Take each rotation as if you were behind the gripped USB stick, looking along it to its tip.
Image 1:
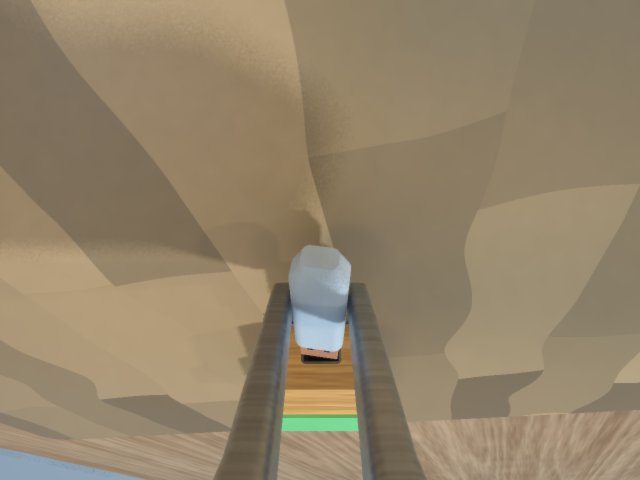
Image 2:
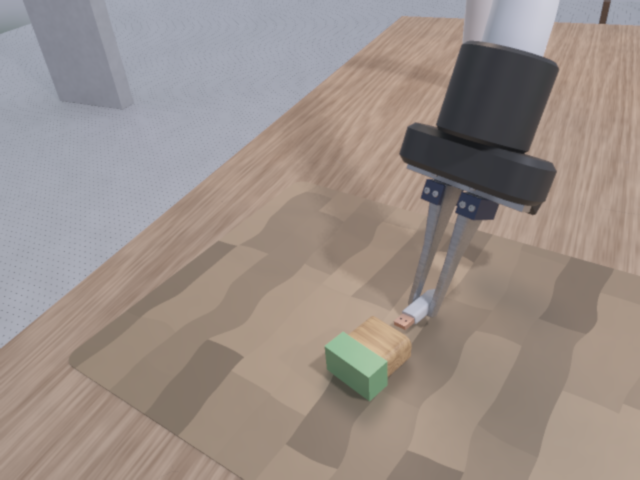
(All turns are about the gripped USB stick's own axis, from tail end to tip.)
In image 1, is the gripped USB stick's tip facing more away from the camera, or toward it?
away
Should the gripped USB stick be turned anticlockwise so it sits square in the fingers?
yes
